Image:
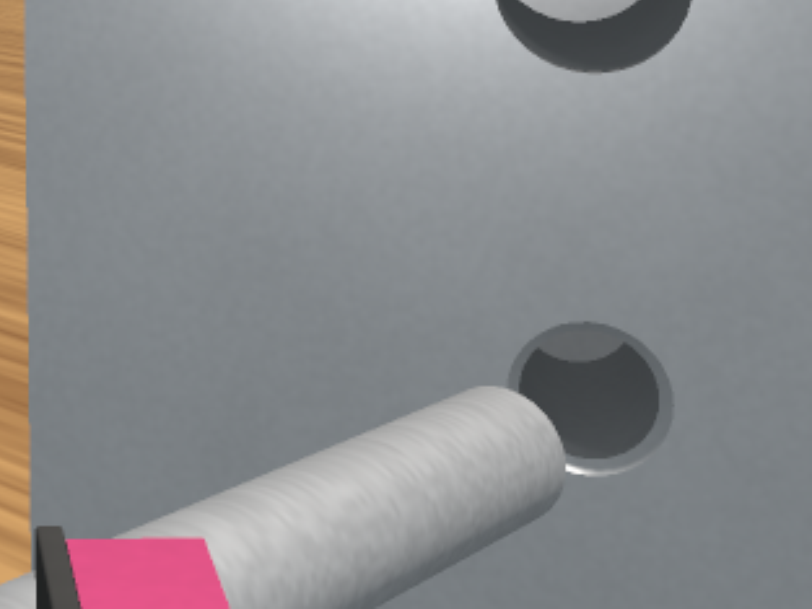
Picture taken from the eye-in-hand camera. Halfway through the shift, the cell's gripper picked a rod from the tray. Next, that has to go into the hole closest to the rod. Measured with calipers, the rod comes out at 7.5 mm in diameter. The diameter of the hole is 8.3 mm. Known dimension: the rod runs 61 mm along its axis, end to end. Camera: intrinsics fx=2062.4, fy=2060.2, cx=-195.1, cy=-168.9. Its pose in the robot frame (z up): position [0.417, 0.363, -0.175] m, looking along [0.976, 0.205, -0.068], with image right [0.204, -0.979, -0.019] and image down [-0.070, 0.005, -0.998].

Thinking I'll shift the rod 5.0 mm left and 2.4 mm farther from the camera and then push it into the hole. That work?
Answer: No. That move goes the wrong way. Tilt the rod's back end 24 degrees right and 7 degrees farther from the camera, pivoting on its tip. Move the rod 5.0 mm right and 2.4 mm farther from the camera. Then slide it straight in.

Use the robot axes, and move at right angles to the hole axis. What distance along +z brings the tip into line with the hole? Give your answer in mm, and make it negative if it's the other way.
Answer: -1.9

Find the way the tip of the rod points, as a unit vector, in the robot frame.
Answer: [0.85, -0.51, -0.08]

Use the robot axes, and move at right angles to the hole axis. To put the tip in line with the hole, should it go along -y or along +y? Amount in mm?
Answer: -y, 5.2 mm

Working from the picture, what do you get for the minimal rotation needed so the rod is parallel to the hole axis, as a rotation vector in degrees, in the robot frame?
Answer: [-1, -5, 25]

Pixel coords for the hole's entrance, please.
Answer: (589, 398)

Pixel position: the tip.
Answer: (504, 452)

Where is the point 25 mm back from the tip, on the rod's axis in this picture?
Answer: (277, 561)

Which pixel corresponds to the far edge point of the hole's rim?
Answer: (595, 463)

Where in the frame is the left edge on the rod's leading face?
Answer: (451, 446)

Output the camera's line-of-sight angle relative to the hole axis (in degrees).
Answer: 19 degrees

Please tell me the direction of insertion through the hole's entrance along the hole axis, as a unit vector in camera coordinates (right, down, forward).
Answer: [0.31, -0.07, 0.95]

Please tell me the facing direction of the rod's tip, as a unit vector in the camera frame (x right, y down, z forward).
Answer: [0.68, 0.01, 0.73]

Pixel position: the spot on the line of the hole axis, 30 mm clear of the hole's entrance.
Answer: (619, 601)

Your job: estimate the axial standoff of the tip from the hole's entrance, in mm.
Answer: 16.2 mm

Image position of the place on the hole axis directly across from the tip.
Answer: (603, 495)

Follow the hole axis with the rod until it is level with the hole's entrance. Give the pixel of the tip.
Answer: (501, 361)
